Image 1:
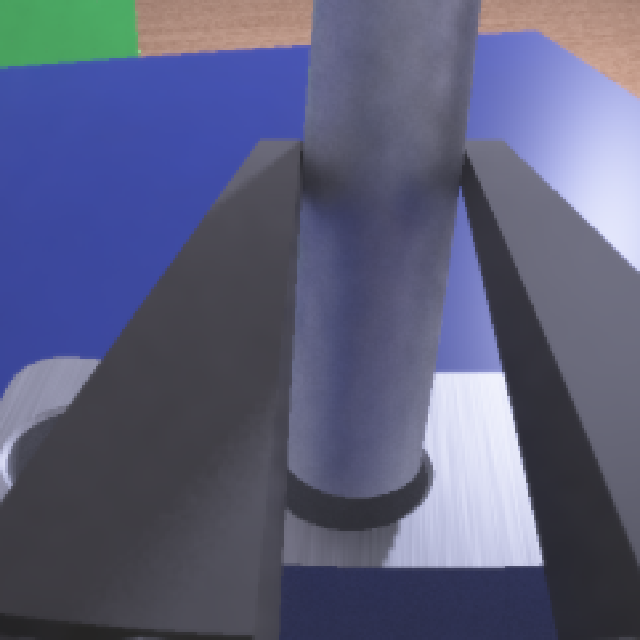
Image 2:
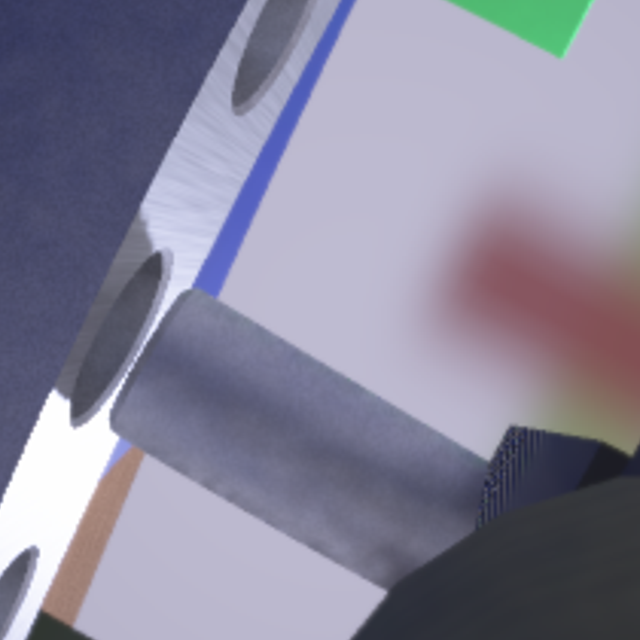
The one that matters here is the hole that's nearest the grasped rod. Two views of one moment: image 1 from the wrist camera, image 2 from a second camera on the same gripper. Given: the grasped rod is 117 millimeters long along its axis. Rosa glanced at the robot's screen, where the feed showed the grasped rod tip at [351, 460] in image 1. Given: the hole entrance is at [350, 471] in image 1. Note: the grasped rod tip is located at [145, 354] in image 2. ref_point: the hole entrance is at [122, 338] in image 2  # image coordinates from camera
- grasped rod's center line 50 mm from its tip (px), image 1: [378, 198]
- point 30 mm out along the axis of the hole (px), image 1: [353, 340]
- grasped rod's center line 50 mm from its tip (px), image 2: [440, 527]
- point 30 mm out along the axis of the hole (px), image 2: [303, 436]
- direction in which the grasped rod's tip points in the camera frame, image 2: [-0.85, -0.51, -0.10]
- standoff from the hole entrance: 5 mm
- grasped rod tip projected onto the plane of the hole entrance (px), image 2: [118, 339]
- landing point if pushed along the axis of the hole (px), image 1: [350, 477]

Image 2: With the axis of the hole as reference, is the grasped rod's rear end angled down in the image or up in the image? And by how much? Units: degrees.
down, 3°

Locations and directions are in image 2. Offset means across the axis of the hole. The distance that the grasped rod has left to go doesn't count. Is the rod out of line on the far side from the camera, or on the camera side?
On the camera side, 2 mm.

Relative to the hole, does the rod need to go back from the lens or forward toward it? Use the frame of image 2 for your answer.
Back from the lens, 2 mm.

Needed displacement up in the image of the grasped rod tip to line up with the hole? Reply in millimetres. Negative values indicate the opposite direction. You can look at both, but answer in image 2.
0

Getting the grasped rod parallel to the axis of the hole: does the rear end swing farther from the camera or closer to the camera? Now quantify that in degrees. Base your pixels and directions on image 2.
closer, 7°

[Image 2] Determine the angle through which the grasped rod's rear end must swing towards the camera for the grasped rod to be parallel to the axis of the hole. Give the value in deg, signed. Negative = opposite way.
7
